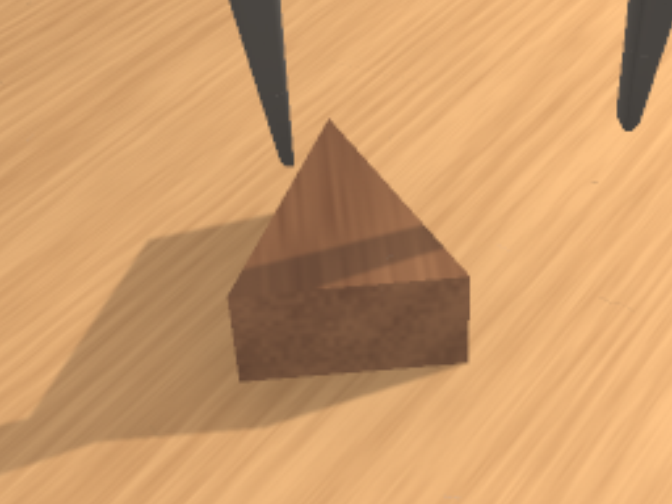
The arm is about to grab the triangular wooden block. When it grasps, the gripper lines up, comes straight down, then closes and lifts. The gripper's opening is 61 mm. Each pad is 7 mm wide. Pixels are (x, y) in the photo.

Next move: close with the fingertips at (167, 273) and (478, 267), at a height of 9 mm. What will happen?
It's held firmly, and lifts cleanly.
